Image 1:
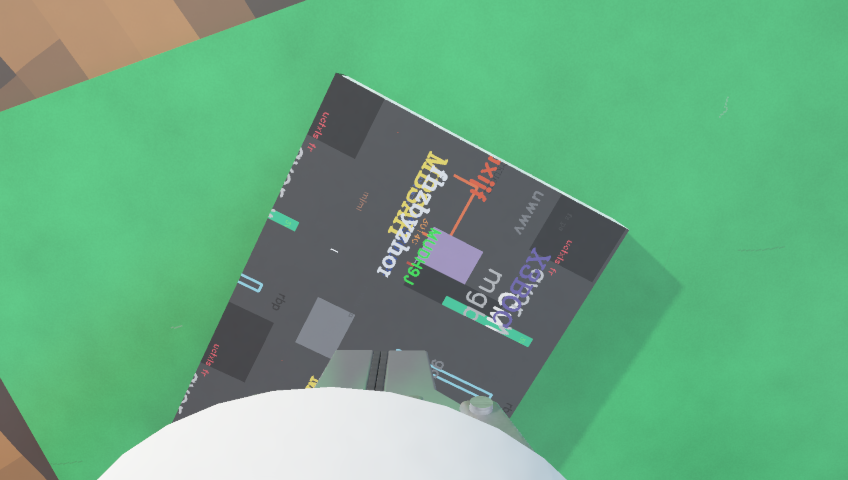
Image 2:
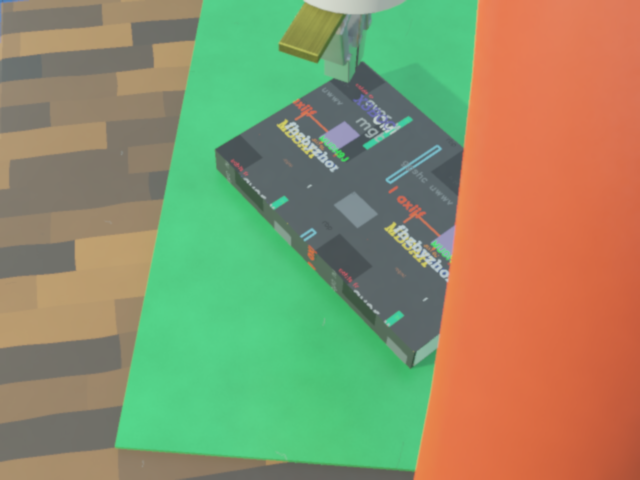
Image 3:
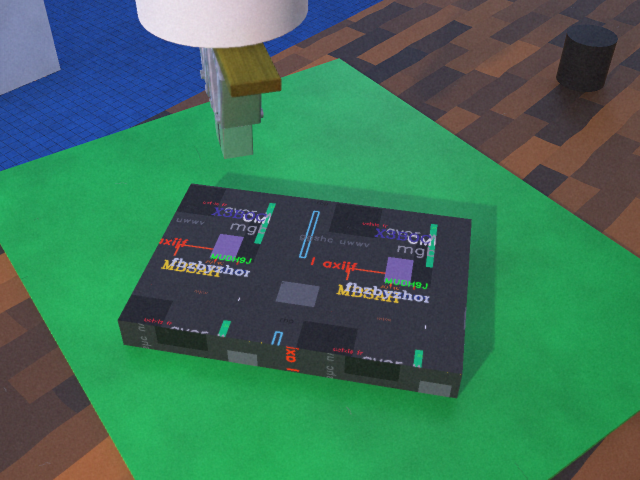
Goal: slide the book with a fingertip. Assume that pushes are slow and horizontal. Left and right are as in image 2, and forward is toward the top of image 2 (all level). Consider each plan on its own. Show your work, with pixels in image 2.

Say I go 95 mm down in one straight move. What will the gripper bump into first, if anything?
Path of the gripper's tip: (344, 65) to (336, 170)
Height above the table: 108 mm to 12 mm
After 88 mm, a finger hits the book at (326, 159).
Answer: The book

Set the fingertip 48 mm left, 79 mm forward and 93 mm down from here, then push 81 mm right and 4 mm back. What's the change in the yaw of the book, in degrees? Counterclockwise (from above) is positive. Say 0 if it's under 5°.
Center of mass: (384, 201)
Path: (265, 75) to (383, 82)
Looking along the push, its line passes 97 mm left of the center of mass.
Pushing on the left turns it clockwise.
Answer: -19

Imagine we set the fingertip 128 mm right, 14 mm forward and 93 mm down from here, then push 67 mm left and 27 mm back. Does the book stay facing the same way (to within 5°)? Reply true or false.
Center of mass: (384, 201)
Path: (532, 156) to (432, 186)
Looking along the push, its line passes 3 mm left of the center of mass.
That leaves almost no lever to turn it.
Answer: true

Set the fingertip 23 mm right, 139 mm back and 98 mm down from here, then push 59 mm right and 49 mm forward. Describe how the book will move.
Center of mass: (384, 201)
Path: (379, 368) to (475, 295)
Looking along the push, its line passes 85 mm right of the center of mass.
Pushing on the right turns it counterclockwise.
Answer: It slides, and turns counterclockwise by about 30° (seen from above).

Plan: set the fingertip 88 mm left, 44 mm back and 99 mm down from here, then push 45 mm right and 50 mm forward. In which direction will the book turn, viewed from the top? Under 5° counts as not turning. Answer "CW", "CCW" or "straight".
Center of mass: (384, 201)
Path: (194, 227) to (270, 165)
Looking along the push, its line passes 73 mm left of the center of mass.
Pushing on the left turns it clockwise.
Answer: CW

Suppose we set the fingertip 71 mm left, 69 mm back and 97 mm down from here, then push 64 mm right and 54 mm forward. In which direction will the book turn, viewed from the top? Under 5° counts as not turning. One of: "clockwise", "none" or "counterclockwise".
Center of mass: (384, 201)
Path: (218, 260) to (325, 191)
Looking along the push, its line passes 30 mm left of the center of mass.
Pushing on the left turns it clockwise.
Answer: clockwise
